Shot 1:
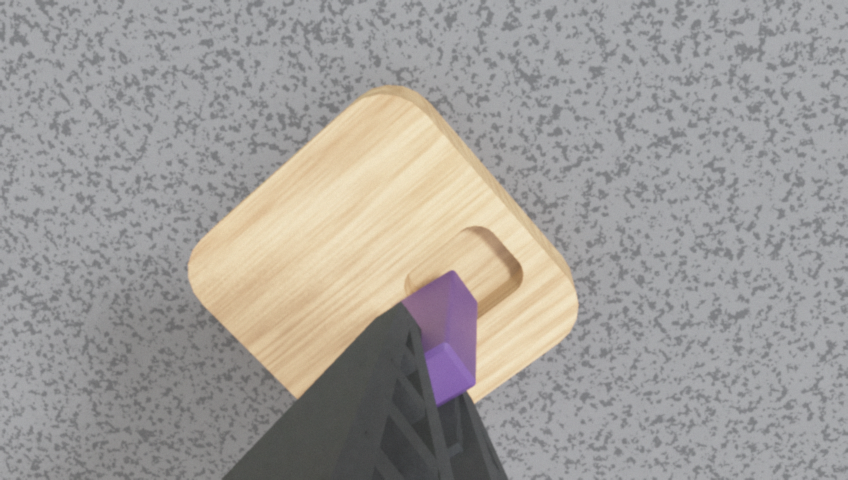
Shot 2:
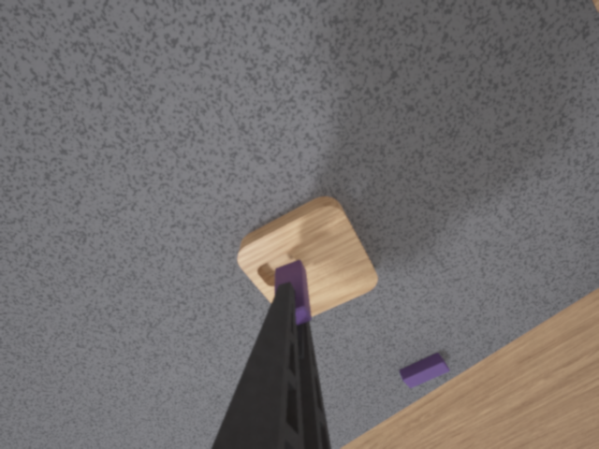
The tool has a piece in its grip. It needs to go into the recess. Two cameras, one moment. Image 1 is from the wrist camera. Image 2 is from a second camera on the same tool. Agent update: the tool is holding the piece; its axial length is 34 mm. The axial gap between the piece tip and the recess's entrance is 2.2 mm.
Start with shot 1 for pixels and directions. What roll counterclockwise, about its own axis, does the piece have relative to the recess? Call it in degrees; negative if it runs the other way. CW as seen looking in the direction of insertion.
-6.5
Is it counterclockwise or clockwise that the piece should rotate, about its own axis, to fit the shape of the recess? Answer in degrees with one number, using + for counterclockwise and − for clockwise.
6.5
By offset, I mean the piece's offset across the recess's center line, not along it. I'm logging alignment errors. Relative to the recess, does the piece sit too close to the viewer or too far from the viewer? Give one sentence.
It sits too far from the viewer.
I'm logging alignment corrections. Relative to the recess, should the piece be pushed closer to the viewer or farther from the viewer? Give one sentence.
It should be pushed closer to the viewer.
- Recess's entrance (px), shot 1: (463, 280)
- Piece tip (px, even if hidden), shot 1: (436, 303)
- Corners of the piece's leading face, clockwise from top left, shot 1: (399, 305), (452, 272), (473, 301), (420, 333)
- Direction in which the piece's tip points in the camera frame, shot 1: [0.07, -0.32, 0.94]
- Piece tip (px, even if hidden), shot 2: (290, 268)
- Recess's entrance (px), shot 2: (279, 270)
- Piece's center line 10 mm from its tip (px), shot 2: (291, 281)
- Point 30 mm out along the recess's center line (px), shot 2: (279, 314)
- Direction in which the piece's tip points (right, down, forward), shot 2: [-0.05, -0.49, 0.87]
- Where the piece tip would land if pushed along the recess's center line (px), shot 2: (290, 266)
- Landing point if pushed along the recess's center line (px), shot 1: (436, 298)
